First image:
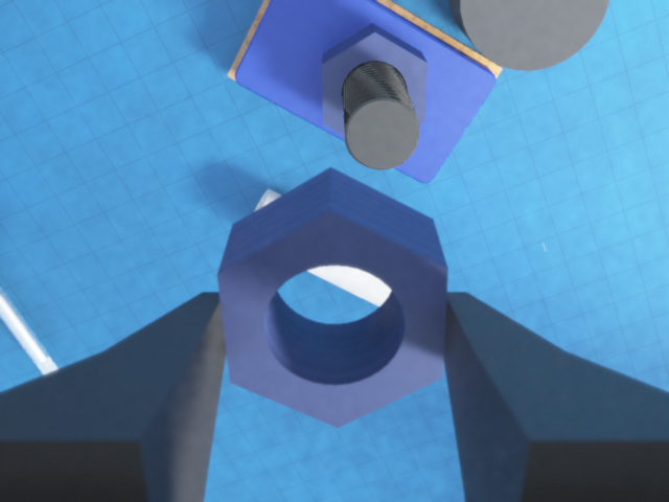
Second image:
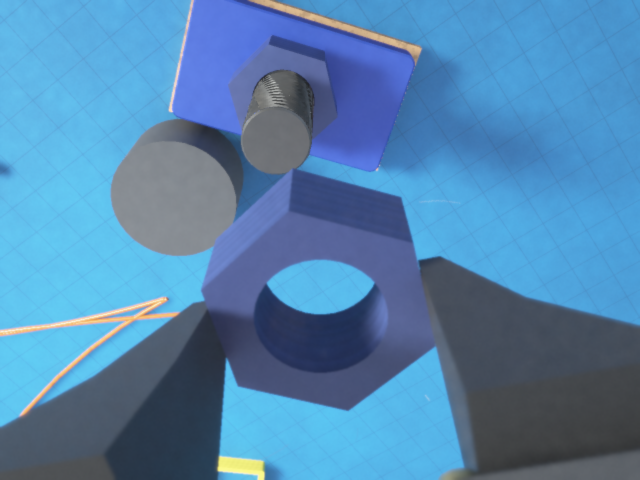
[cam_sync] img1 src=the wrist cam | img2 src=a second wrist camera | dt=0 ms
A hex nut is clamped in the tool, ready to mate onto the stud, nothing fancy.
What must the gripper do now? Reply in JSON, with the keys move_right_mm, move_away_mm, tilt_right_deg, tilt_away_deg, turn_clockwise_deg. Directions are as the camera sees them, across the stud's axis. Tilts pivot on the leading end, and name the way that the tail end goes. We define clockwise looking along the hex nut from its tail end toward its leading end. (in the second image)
{"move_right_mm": -14.0, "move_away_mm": 4.6, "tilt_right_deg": 0, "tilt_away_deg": 0, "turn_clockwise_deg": 0}
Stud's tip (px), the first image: (382, 135)
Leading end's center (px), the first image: (334, 271)
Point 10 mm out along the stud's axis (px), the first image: (384, 145)
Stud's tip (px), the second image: (276, 142)
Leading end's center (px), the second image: (320, 264)
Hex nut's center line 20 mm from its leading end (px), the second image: (320, 317)
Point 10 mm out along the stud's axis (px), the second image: (274, 152)
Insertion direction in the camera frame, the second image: [0.00, -0.45, 0.89]
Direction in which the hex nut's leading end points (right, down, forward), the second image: [0.00, -0.45, 0.89]
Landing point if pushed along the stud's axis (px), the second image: (320, 132)
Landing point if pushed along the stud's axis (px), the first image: (334, 135)
